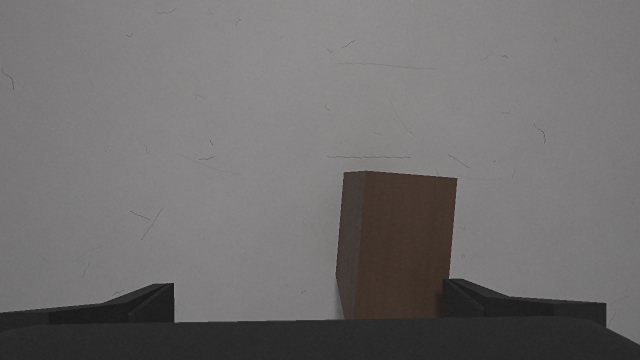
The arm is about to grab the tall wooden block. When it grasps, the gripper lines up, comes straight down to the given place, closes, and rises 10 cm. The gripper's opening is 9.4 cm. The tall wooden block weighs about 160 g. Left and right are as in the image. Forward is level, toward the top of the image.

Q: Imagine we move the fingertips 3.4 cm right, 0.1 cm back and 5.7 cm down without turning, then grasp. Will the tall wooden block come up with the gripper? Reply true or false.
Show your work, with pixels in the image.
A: Open fingertips: (283, 271) and (474, 268)
Their height above the table: 6.8 cm
Way in: clear.
The fingers overlap it by 4.8 cm from their tips.
Width at the pads: 3.5 cm
Once gripped, the pads press on it head-on.
Weight: about 160 g
Center of mass: (379, 240), 1.3 cm horizontally from the middle of where it's gripped
The pads can hold that.
Answer: true

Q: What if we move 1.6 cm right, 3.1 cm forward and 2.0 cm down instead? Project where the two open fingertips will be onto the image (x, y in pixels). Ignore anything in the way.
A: (231, 214) and (466, 211)

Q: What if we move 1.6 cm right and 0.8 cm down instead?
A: (227, 299) and (479, 295)
